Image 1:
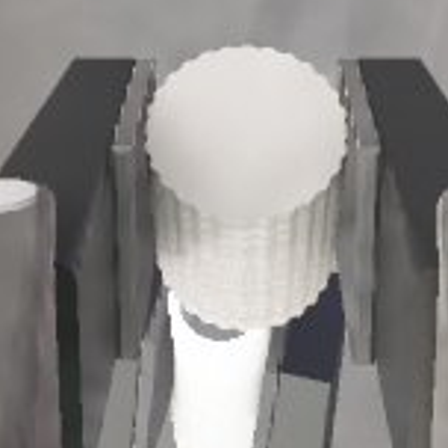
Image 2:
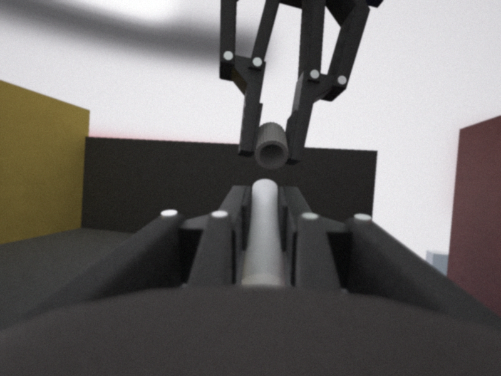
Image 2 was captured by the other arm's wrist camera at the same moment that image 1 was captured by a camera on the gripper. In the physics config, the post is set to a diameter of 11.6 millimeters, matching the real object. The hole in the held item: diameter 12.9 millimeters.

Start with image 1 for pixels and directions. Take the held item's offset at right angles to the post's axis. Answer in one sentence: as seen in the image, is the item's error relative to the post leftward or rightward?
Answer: Its error is rightward.
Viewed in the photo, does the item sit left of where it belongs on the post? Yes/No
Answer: No
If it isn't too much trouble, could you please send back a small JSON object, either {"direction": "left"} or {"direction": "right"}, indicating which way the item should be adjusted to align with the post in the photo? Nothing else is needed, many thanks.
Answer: {"direction": "left"}
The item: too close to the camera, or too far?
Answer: Too close
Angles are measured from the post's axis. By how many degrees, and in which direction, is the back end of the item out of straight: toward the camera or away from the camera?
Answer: 7°, away from the camera
